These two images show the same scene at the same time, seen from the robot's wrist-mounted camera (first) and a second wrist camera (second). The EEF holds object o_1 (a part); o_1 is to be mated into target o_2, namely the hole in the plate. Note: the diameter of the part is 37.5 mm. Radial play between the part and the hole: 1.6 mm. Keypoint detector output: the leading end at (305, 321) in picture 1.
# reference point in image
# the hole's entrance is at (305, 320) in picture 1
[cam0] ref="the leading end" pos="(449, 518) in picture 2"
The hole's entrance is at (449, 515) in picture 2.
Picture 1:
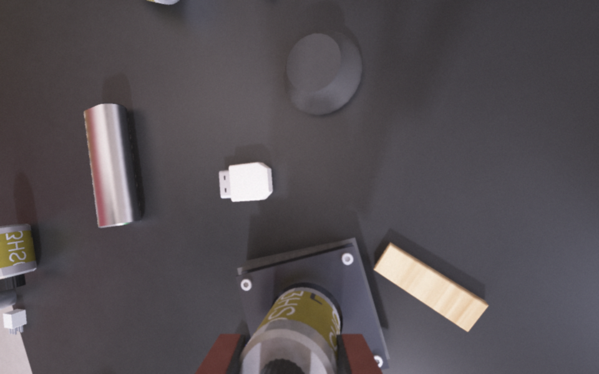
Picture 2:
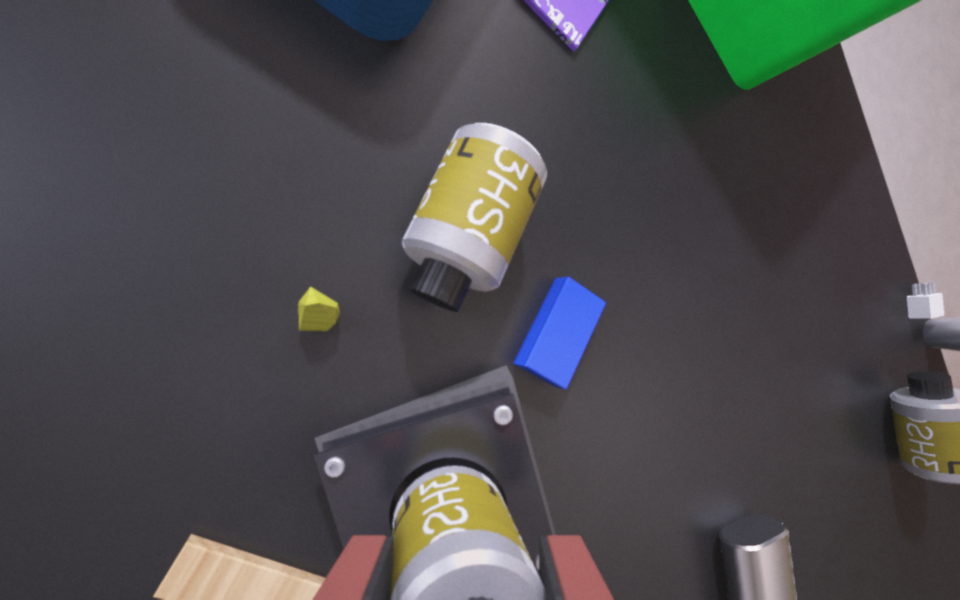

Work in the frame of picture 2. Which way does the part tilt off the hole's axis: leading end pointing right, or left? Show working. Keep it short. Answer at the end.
Leading end at (449, 518)
30 mm back along its center line: (461, 579)
If it were straight, that would be at (452, 582)
The difference has a component of 9.3 px right
At about 3.76 px/mm, that's 9.3 / 3.76 = 2.5 mm
Its rear end leans asin(2.5 / 30) = 5° that way, so its leading end points left
Final answer: Left
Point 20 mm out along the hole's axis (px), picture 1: (302, 339)
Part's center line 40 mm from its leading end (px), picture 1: (288, 369)
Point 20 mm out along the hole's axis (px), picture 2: (451, 553)
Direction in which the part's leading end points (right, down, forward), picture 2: [-0.18, -0.03, 0.98]
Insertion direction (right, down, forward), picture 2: [-0.10, -0.05, 0.99]
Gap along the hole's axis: 1.6 mm
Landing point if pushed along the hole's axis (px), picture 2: (449, 515)
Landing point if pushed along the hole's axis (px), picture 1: (305, 319)
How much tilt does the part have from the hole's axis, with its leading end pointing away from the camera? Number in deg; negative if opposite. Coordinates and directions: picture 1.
-2
